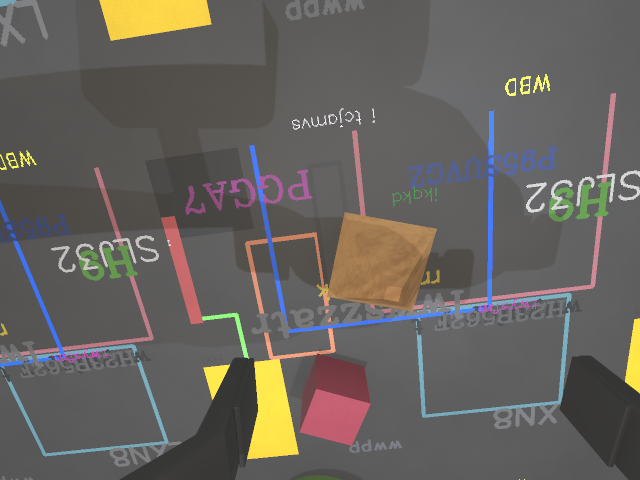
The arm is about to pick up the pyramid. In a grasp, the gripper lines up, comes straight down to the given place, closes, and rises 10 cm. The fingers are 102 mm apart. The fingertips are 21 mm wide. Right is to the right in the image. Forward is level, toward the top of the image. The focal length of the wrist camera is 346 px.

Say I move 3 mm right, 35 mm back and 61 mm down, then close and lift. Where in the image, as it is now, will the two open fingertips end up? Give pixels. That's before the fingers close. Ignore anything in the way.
(286, 358) and (478, 357)

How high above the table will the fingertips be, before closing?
21 mm

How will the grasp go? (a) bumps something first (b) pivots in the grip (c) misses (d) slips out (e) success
c
